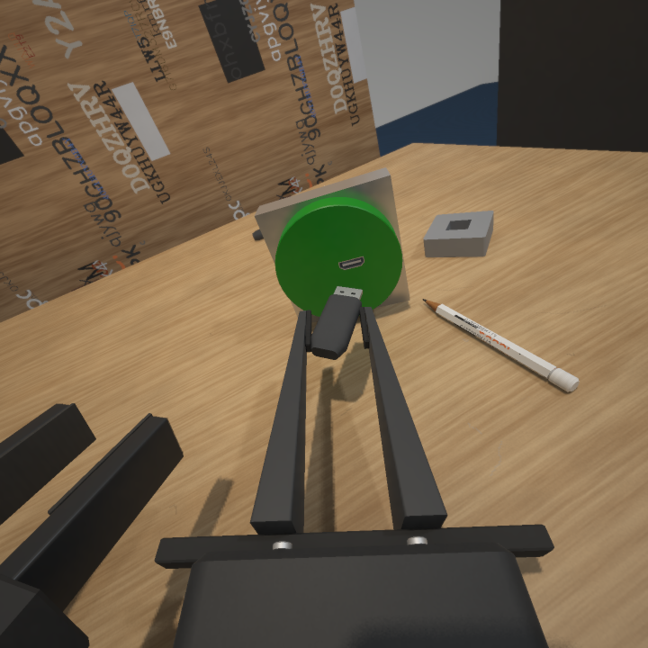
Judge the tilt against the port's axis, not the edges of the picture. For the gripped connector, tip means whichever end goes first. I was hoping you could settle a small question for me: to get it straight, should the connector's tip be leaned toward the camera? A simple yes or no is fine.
No
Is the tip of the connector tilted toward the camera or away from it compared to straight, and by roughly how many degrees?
Toward the camera, 8°
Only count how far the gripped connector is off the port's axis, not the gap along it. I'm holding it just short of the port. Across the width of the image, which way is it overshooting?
To the left.
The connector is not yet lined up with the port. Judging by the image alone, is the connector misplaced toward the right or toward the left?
Toward the left
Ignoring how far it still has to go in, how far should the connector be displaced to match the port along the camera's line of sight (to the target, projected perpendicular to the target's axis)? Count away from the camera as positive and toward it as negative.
-3.0 mm
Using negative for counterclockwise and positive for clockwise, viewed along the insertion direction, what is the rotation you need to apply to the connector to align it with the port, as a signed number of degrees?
-12°
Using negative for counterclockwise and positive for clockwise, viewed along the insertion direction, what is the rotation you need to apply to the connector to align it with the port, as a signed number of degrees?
-12°
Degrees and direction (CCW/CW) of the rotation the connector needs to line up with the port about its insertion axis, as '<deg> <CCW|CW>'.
12 CCW
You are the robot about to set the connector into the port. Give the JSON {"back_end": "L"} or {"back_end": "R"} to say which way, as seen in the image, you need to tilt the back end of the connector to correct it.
{"back_end": "R"}
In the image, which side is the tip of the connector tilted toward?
Right
